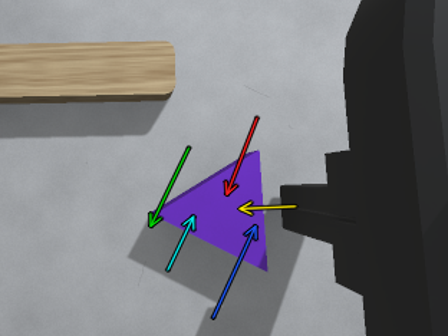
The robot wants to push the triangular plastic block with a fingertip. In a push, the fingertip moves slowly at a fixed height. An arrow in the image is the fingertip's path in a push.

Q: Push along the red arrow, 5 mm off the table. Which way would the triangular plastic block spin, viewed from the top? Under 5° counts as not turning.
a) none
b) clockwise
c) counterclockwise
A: b
